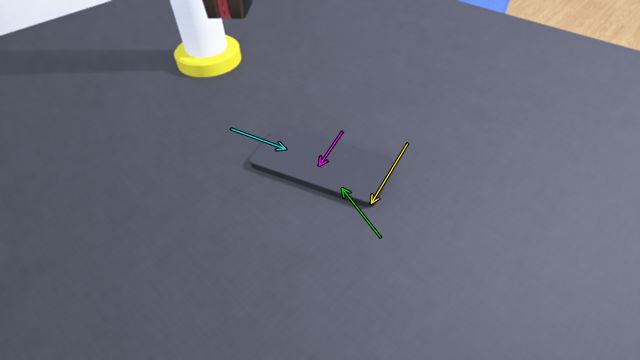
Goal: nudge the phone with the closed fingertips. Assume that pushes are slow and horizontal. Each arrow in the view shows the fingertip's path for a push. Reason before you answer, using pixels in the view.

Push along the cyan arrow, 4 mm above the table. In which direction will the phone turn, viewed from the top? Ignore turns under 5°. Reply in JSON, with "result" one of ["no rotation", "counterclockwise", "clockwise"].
Center of mass: (321, 162)
Path: (231, 129) to (285, 148)
Looking along the push, its line passes 1 mm left of the center of mass.
That leaves almost no lever to turn it.
Answer: {"result": "no rotation"}
